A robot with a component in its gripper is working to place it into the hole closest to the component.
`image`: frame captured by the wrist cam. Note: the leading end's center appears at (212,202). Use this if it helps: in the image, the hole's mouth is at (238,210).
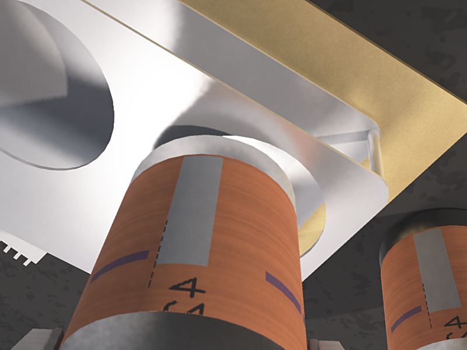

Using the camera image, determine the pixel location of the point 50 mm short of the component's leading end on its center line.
(194,311)

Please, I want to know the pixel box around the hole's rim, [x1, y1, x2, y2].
[155, 136, 326, 270]

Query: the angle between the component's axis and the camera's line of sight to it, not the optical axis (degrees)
40.7°

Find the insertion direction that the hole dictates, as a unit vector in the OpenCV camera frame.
[0.20, -0.58, 0.79]

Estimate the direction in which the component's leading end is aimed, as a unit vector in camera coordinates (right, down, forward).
[0.06, -0.59, 0.80]

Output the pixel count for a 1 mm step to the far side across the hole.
1.8

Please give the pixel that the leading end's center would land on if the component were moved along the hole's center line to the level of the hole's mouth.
(215,193)

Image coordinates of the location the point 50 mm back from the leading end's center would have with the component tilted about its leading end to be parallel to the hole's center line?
(172,307)

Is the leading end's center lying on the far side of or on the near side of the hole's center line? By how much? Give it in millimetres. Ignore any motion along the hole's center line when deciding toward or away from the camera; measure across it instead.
Near side, 4.9 mm

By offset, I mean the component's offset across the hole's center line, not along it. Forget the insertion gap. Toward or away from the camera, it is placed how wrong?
Too much toward the camera

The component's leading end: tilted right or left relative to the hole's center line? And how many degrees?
Left, 7.6°
